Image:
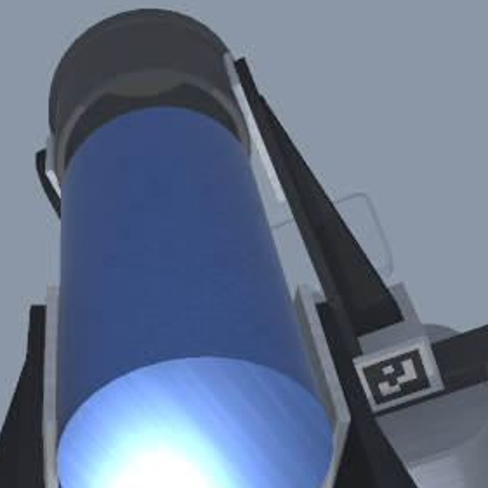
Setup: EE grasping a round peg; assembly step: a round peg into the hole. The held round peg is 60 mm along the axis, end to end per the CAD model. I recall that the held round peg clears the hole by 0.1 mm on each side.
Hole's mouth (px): [152, 163]
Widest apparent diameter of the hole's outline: 178 px
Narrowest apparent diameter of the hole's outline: 158 px
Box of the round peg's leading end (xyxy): [61, 106, 254, 277]
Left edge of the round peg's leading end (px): [62, 212]
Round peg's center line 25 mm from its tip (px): [169, 286]
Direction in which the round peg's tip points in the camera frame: [0.00, -0.65, 0.76]
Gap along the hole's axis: 17 mm
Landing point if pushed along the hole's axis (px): [150, 147]
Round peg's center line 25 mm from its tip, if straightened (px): [169, 287]
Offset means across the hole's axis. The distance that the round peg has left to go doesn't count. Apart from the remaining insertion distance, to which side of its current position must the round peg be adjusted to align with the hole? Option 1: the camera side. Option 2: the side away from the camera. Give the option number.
2
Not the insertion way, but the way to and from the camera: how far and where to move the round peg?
3 mm farther from the camera
